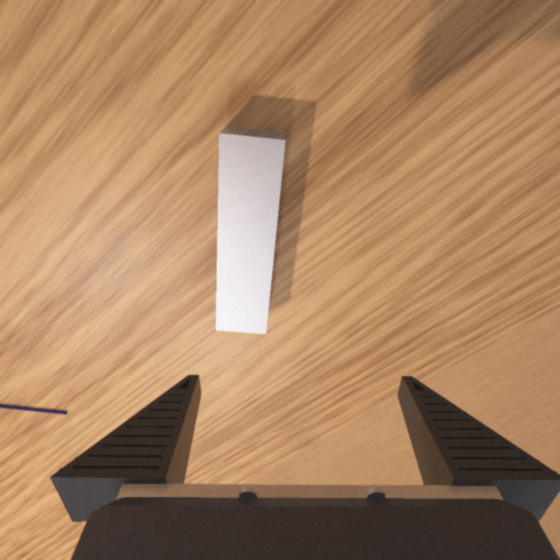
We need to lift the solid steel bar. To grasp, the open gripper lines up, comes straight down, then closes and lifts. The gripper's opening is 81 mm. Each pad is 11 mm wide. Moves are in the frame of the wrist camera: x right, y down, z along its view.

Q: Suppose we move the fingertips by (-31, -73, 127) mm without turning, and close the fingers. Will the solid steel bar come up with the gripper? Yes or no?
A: Yes
